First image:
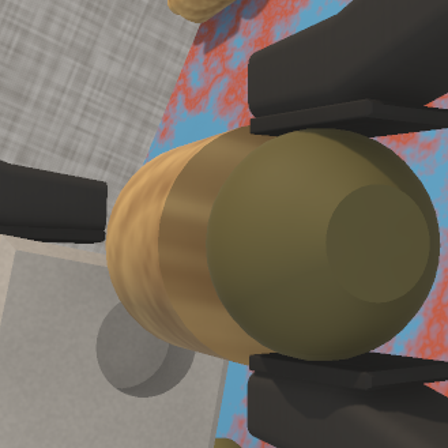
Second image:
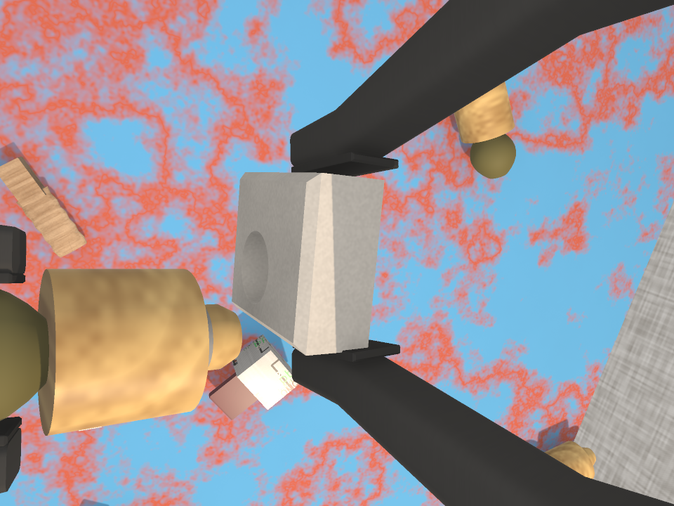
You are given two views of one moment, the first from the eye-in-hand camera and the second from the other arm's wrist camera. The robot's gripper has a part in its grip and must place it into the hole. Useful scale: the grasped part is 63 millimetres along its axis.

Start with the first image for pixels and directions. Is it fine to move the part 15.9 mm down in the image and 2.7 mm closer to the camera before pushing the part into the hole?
Not yet. Swing the part's rear end 5° farther from the camera, pivoting on its leading end. Then make that move, and guide it straight in.
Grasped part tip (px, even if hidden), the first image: (185, 247)
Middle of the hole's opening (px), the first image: (147, 344)
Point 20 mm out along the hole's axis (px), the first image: (198, 357)
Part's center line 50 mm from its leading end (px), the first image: (322, 244)
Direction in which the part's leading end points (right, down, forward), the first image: [-0.46, 0.01, 0.89]
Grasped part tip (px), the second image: (232, 335)
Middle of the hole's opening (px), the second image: (254, 267)
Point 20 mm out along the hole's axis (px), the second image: (162, 266)
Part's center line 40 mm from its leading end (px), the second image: (28, 352)
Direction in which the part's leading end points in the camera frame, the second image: [0.81, 0.02, 0.58]
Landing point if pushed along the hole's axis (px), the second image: (246, 334)
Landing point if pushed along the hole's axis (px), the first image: (177, 247)
